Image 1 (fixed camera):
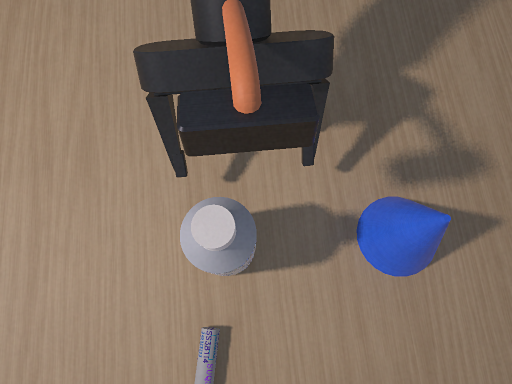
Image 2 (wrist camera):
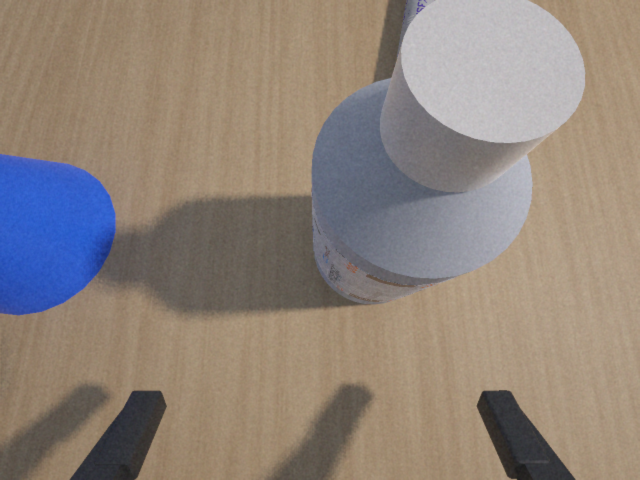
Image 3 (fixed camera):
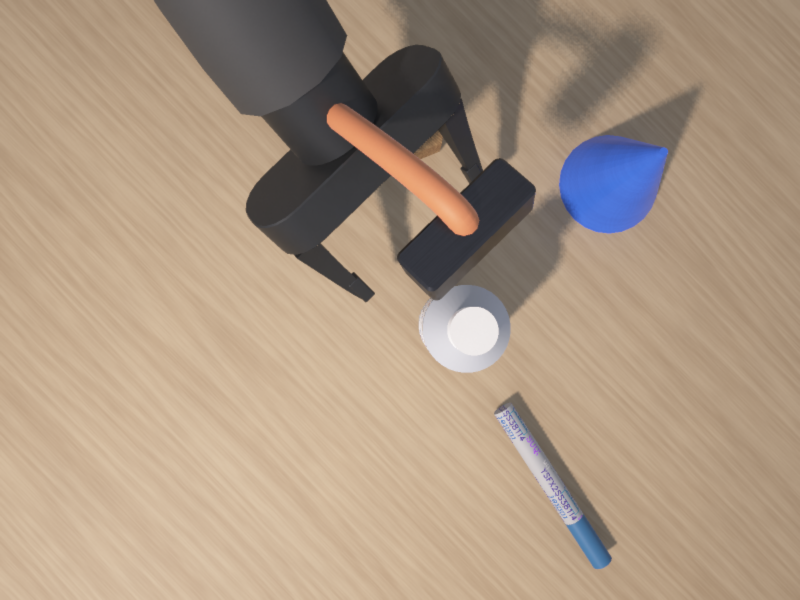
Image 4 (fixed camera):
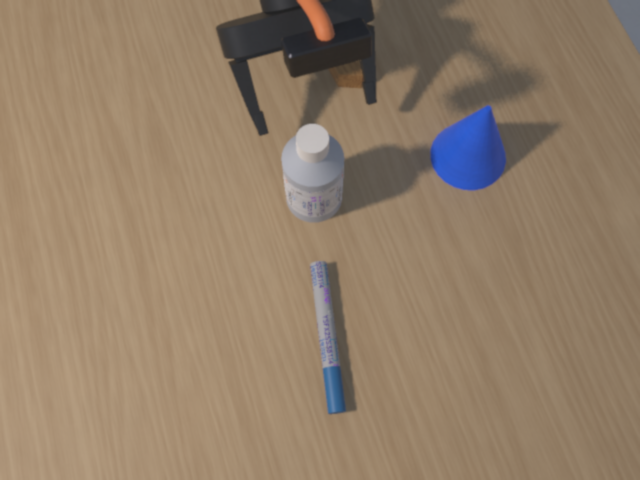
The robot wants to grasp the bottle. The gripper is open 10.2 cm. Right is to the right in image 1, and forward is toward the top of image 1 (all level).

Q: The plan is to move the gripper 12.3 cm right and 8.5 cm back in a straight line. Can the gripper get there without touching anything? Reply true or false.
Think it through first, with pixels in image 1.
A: Path of the gripper's tip: [245, 169] to [392, 267]
Height above the table: 4.2 cm to 4.2 cm
After 4.8 cm, a finger hits the bottle at [221, 207].
Answer: false
